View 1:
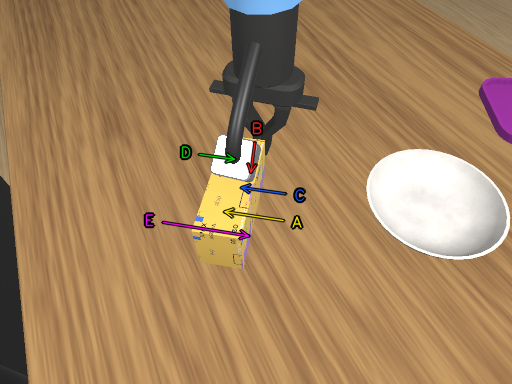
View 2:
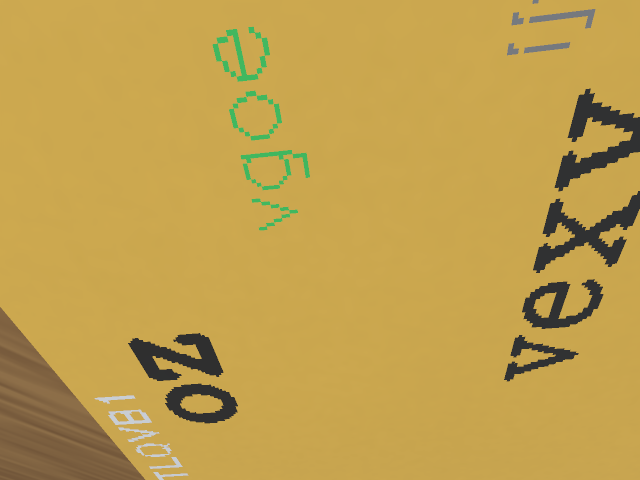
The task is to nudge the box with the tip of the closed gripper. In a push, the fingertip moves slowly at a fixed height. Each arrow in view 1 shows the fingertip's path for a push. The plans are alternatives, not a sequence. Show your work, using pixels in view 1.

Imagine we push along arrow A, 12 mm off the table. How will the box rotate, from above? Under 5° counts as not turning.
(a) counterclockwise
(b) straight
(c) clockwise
Center of mass: [233, 199]
Path: [283, 220] to [224, 211]
Looking along the push, its line passes 5 mm left of the center of mass.
Pushing on the left turns it clockwise.
Answer: c

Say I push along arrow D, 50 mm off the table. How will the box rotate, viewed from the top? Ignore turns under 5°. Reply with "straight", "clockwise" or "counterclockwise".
Center of mass: [233, 199]
Path: [199, 154] to [234, 159]
Looking along the push, its line passes 35 mm left of the center of mass.
Pushing on the left turns it clockwise.
Answer: clockwise
